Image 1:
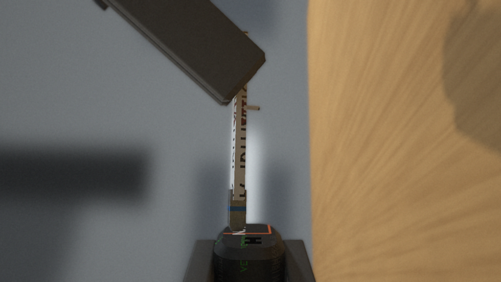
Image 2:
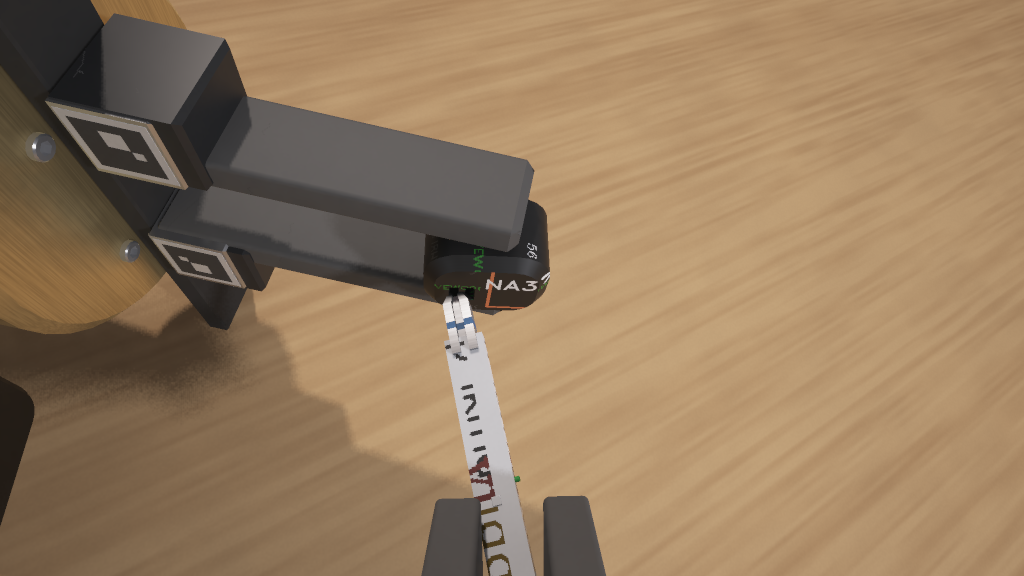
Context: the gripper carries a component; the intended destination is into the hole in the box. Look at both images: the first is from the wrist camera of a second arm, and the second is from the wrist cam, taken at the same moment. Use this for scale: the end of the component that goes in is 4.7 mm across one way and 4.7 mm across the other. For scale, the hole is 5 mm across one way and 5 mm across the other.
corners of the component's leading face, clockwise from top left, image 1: [230, 230], [240, 229], [242, 231], [232, 231]
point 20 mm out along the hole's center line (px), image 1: [253, 171]
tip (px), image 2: [455, 297]
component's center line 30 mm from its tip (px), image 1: [238, 127]
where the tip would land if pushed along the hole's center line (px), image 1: [236, 242]
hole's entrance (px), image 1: [253, 240]

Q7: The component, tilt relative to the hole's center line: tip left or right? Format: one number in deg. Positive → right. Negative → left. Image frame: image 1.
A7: -1.2

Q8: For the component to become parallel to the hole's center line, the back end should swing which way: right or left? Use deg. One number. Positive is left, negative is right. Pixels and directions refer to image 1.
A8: 1.2
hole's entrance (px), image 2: [461, 293]
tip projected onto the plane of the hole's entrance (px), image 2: [456, 282]

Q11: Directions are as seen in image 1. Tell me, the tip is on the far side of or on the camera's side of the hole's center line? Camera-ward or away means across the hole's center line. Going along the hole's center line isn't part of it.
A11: camera's side
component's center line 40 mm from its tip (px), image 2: [501, 518]
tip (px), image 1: [236, 230]
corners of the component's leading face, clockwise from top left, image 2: [446, 296], [461, 292], [464, 298], [449, 302]

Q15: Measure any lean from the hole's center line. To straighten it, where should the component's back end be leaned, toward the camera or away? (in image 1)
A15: It should be leaned toward the camera.

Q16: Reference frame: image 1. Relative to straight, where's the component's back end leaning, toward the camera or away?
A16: It's leaning away from the camera.

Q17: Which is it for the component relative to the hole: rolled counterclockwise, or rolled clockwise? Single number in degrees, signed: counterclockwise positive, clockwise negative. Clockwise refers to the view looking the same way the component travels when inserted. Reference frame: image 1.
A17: 13.3
